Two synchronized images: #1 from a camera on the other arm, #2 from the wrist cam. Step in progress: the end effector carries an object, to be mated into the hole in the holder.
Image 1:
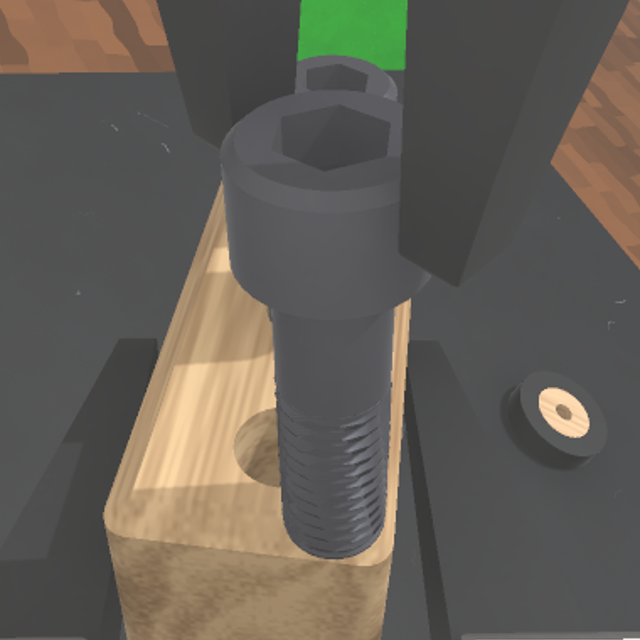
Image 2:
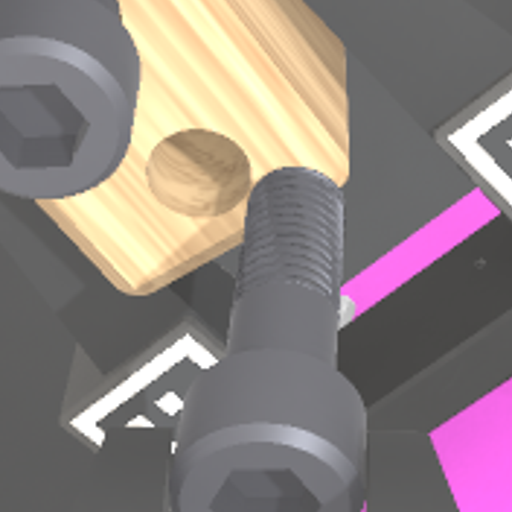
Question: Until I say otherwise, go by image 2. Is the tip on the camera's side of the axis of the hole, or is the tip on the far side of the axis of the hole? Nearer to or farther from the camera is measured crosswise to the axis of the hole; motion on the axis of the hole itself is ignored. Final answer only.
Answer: Far side
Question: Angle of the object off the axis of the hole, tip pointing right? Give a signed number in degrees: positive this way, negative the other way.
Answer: 3.1
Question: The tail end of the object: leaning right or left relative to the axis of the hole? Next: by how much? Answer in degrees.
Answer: Left, 3.1°
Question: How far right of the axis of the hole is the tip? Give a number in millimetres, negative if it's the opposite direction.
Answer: 8
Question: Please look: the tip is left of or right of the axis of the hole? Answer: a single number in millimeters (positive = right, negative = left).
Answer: 8
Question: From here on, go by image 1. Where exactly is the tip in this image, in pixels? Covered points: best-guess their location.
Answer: (334, 517)
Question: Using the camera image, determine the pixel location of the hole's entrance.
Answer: (283, 445)
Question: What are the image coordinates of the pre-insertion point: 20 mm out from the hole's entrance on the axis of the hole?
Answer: (285, 260)
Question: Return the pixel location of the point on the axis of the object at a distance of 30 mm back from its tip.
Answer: (332, 191)
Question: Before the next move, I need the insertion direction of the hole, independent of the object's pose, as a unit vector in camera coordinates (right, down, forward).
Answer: [-0.04, 0.78, 0.63]
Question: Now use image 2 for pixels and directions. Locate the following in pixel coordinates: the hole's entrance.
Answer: (199, 174)
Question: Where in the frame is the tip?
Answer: (297, 205)
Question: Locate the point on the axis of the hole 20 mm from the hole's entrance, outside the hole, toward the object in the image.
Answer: (183, 333)
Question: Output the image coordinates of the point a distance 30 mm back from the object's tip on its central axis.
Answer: (269, 465)
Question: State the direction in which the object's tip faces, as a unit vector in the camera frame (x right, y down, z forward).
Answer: [0.00, -0.59, 0.81]
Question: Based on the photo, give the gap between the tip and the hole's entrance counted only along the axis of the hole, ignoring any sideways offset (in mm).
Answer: 0 mm
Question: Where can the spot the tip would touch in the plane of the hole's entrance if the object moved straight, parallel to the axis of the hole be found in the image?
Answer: (297, 203)
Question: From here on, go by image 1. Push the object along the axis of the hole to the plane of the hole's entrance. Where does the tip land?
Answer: (333, 520)
